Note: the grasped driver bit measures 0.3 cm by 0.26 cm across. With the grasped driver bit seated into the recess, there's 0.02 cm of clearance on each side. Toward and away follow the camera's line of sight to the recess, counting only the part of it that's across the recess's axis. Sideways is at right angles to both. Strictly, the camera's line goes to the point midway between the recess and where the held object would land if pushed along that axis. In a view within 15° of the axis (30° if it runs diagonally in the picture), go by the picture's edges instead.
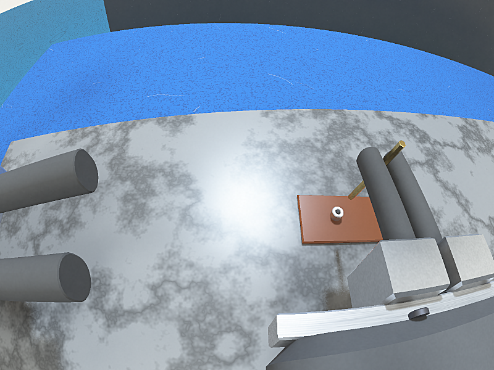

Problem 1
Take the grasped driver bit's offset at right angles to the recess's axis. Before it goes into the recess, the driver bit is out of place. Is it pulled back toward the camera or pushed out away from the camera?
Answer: Pulled back
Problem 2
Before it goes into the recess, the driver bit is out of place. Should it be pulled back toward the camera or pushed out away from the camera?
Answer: Pushed out
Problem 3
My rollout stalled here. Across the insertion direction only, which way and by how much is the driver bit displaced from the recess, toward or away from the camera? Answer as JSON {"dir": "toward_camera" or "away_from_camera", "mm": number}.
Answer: {"dir": "toward_camera", "mm": 3.8}
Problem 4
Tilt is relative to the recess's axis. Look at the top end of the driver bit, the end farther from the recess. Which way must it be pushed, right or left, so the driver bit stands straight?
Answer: Left
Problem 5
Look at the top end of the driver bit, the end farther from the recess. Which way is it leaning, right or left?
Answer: Right
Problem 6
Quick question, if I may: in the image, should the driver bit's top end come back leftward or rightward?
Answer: It should come back 6.6° leftward.
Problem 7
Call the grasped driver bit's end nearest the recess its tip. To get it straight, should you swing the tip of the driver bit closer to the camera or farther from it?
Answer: closer
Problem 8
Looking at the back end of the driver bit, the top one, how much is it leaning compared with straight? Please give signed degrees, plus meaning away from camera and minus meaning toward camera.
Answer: -7.0°
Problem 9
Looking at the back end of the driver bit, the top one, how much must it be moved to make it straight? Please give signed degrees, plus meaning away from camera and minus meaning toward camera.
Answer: +7.0°
